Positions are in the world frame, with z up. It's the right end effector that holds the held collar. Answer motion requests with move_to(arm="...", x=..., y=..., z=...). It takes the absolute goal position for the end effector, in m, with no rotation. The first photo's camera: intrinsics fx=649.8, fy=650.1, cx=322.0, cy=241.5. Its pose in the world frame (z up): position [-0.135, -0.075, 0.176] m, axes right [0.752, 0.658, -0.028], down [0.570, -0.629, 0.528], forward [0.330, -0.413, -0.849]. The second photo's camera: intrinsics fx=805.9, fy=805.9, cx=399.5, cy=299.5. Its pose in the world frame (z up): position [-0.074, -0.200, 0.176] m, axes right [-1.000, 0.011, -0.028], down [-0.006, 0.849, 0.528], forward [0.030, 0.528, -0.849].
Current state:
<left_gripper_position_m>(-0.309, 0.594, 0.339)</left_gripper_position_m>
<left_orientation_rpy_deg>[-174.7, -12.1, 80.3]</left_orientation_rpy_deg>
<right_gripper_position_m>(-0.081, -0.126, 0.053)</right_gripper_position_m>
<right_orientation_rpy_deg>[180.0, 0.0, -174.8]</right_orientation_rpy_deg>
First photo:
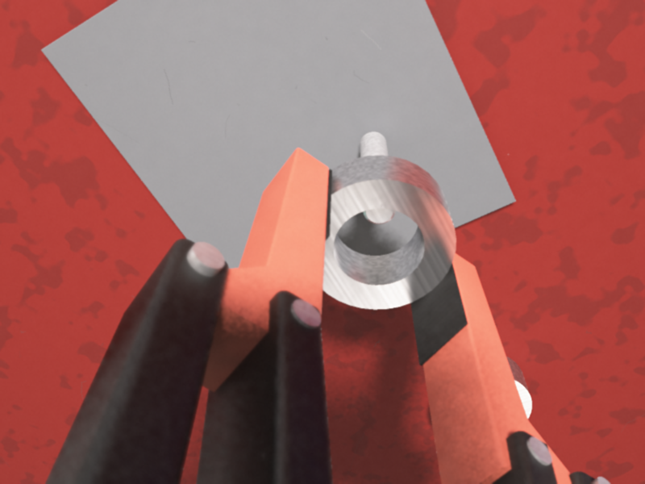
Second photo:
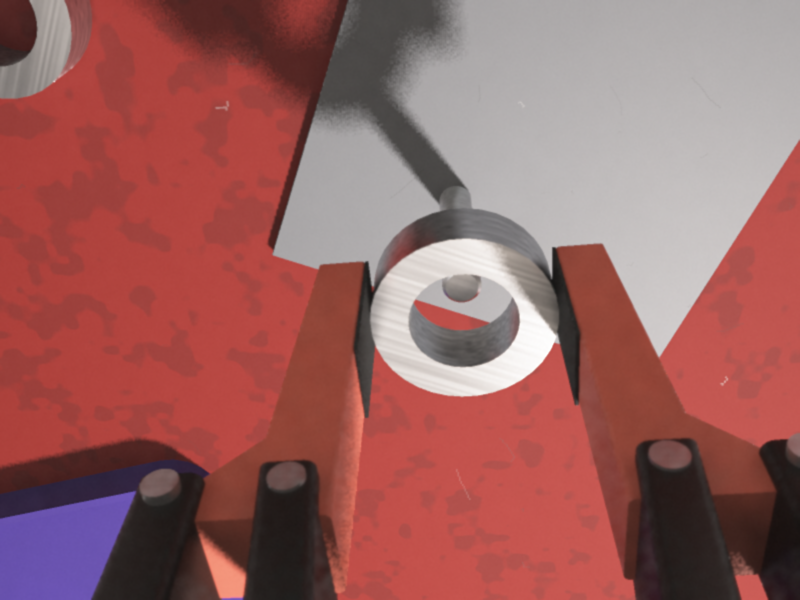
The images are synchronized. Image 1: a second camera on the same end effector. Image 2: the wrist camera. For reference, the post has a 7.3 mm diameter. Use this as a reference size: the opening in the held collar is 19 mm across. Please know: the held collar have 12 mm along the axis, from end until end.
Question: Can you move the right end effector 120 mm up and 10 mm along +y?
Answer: move_to(arm="right", x=-0.081, y=-0.116, z=0.173)
